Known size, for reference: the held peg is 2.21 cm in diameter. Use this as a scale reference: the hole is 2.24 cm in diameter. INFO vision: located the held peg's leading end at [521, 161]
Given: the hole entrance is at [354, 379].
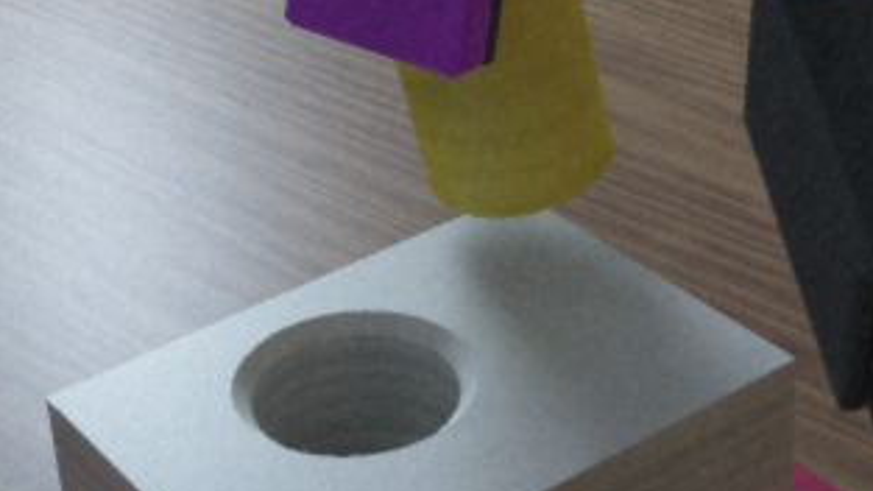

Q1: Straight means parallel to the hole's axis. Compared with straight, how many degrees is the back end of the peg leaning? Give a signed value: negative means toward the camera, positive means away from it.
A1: -3°
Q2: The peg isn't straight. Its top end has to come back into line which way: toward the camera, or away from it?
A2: away
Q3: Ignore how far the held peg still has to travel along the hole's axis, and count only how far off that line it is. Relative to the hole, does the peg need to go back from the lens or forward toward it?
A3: Forward toward the lens, 31.7 mm.
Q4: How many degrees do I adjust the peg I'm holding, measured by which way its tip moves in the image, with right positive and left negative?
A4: -10°
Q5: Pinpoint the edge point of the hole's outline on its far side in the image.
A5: [354, 320]
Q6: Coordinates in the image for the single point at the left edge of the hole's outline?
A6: [249, 386]
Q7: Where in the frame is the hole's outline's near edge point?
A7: [354, 444]
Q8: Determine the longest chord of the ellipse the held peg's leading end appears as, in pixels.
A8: 188 px
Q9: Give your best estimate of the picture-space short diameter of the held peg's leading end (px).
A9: 102 px
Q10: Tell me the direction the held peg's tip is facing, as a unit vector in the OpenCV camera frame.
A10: [0.25, 0.84, 0.48]
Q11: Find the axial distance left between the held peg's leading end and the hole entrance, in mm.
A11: 7.0 mm
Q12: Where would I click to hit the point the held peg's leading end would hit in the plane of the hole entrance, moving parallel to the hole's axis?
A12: [523, 213]
